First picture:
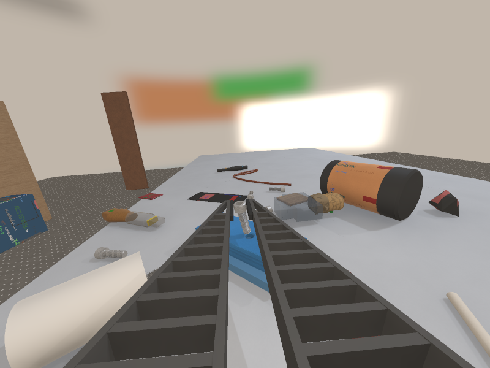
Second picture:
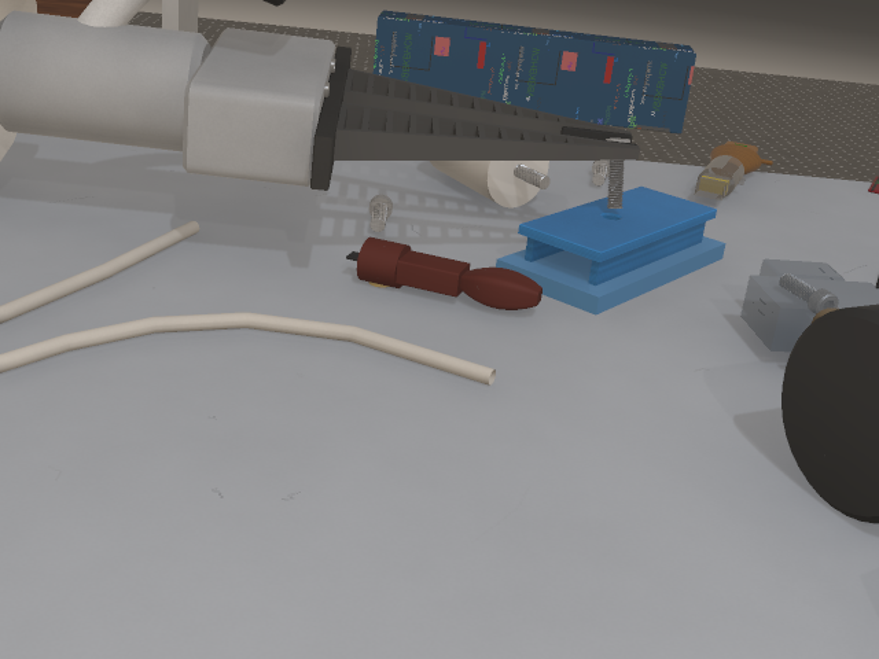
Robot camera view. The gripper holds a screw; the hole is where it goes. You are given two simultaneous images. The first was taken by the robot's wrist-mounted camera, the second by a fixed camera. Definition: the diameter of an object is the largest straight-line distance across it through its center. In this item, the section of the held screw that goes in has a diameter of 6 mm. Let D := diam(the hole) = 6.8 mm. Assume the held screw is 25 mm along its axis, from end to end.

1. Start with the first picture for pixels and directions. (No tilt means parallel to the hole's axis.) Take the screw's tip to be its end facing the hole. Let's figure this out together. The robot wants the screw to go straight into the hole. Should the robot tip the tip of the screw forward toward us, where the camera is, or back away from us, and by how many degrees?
Forward toward us, 6 degrees.
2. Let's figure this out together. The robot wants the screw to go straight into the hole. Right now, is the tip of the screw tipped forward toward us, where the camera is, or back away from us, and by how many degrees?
Back away from us, 6 degrees.
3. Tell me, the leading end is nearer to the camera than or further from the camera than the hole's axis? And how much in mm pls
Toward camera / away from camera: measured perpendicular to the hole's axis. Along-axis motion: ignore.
1.0 mm further
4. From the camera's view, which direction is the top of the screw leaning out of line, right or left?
Left
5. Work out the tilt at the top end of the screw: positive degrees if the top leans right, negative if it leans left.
-10°
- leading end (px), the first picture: [247, 231]
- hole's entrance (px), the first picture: [249, 235]
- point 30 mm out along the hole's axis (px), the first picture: [247, 199]
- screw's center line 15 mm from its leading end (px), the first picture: [242, 215]
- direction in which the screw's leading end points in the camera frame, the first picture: [0.23, 0.90, 0.37]
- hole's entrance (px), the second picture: [611, 216]
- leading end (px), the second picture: [614, 208]
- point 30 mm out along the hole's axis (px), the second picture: [624, 137]
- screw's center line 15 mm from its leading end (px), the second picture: [616, 167]
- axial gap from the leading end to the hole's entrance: 2.8 mm
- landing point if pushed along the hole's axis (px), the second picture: [613, 215]
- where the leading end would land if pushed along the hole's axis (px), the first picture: [247, 234]
